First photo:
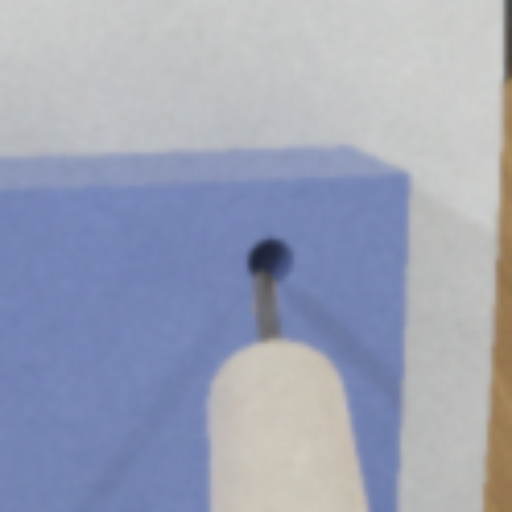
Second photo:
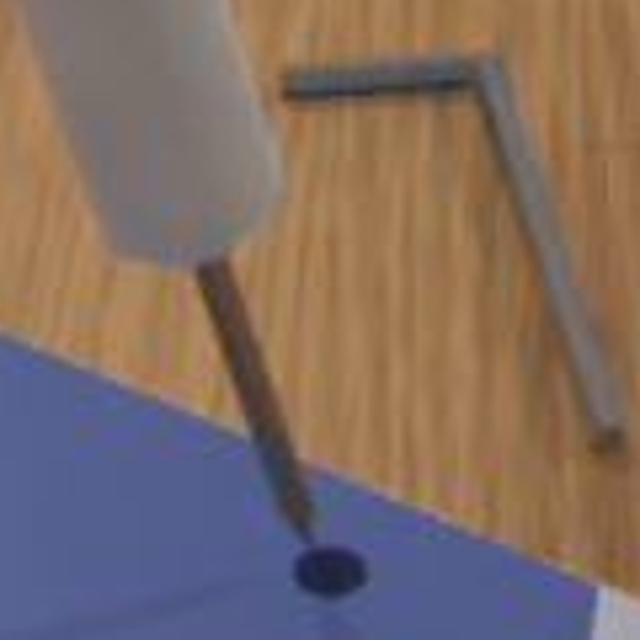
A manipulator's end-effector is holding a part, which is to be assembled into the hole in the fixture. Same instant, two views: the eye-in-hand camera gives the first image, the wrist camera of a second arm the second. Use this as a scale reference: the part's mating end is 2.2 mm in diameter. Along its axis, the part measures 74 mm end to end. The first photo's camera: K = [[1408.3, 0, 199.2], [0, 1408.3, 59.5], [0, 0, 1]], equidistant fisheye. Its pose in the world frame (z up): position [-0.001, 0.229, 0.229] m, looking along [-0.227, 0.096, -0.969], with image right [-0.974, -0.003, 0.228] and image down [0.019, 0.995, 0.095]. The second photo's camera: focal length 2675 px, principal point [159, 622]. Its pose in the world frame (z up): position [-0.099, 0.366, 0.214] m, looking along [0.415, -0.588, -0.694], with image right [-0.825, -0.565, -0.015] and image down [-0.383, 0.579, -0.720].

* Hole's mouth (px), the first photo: [270, 261]
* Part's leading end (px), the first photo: [262, 270]
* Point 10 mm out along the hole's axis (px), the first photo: [301, 286]
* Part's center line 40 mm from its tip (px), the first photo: [286, 491]
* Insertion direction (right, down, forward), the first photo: [-0.23, -0.09, 0.97]
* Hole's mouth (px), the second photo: [329, 571]
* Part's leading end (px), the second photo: [309, 546]
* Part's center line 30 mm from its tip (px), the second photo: [170, 149]
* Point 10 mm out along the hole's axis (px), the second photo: [334, 446]
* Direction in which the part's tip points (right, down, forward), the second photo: [0.29, 0.69, 0.66]
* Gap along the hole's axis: 1.8 mm
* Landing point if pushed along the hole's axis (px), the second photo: [308, 567]
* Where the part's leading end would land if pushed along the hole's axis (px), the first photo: [257, 266]

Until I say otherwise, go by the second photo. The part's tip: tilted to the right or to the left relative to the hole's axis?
Right

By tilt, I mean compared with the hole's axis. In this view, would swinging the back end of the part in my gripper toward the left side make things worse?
Yes

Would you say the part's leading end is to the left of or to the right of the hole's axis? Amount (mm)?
Left, 1.3 mm

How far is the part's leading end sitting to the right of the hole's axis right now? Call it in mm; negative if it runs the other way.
-1.3

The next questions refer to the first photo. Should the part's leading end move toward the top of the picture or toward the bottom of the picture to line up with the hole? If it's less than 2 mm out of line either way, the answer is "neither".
neither

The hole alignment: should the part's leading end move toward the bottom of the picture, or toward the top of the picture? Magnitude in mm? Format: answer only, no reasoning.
Up, 0.4 mm
